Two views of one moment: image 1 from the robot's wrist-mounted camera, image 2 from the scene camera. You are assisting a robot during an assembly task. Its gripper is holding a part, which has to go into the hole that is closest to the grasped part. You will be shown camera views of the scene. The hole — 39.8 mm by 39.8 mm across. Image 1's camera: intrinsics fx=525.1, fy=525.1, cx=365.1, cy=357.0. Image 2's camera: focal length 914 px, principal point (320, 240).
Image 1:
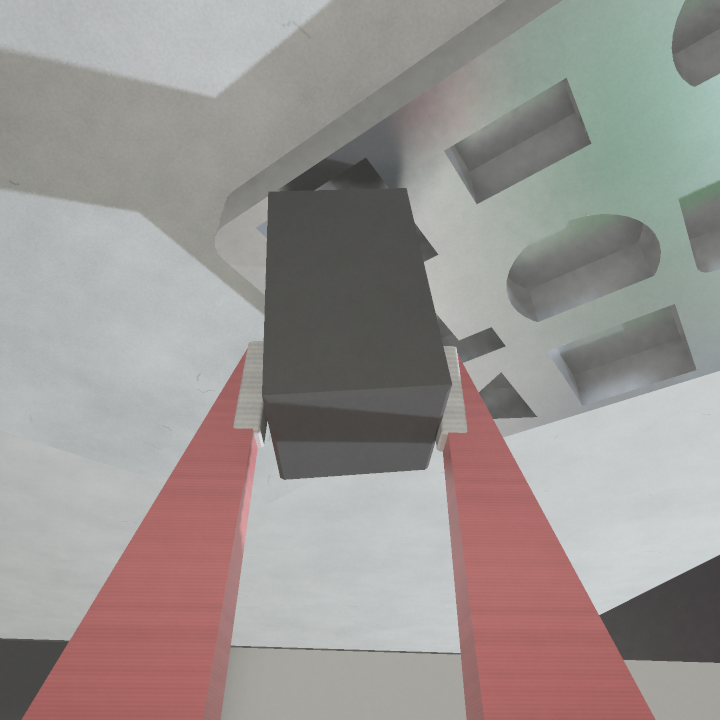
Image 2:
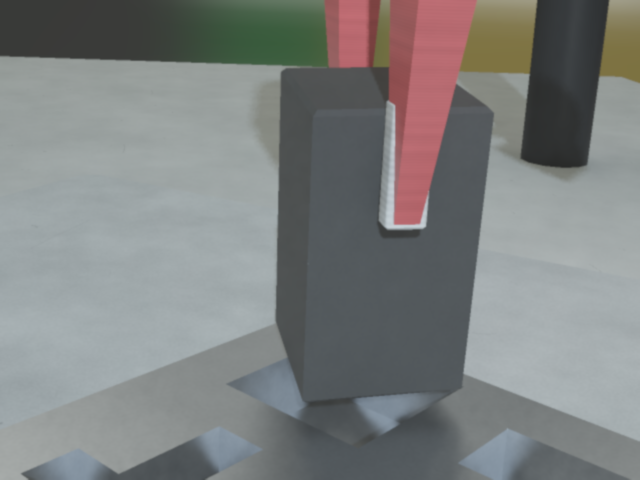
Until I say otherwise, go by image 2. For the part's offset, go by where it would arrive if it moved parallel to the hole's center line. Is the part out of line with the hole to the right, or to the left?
right

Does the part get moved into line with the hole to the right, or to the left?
left

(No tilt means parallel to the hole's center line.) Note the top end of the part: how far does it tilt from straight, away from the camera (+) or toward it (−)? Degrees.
-6°

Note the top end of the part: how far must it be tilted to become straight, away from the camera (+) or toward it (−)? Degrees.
6°

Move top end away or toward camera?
away

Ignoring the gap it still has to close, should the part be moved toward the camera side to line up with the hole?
Yes

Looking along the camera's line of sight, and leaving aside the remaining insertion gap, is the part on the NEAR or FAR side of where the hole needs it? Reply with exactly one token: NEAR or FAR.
FAR

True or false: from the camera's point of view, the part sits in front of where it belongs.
False
